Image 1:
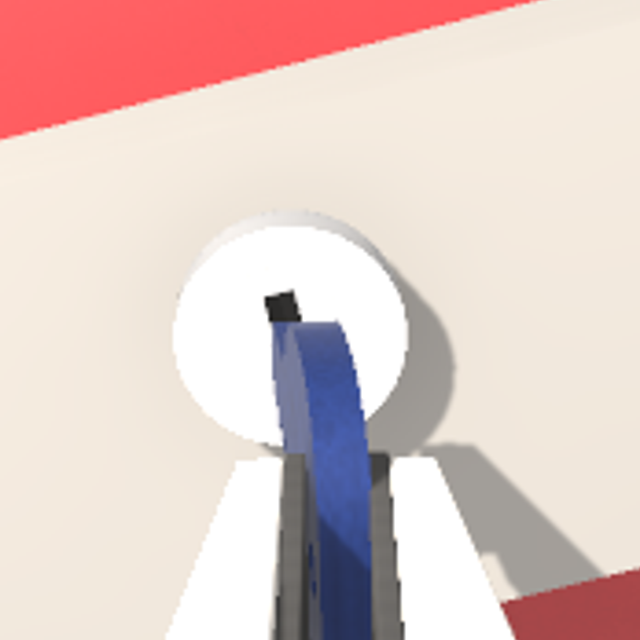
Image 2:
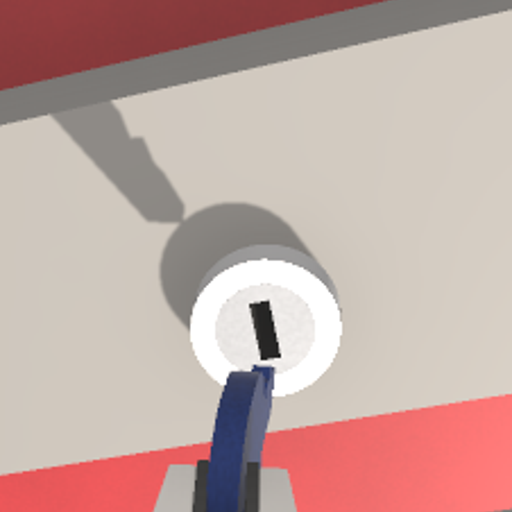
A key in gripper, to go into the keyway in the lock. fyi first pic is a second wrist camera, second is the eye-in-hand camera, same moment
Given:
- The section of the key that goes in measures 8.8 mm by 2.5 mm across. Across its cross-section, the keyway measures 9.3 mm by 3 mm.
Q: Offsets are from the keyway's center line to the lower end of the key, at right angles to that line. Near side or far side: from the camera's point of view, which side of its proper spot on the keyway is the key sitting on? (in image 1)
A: Near side

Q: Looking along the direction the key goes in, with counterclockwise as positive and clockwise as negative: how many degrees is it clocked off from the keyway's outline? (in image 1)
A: -14°

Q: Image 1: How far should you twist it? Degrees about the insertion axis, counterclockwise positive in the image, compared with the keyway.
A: +14

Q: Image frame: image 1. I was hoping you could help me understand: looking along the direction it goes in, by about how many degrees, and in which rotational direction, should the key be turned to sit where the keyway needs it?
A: 14° counterclockwise

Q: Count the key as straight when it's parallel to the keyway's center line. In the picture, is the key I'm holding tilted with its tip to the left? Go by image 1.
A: Yes

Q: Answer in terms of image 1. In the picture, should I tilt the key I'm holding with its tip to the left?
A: No

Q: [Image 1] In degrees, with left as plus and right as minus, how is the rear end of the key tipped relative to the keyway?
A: -5°
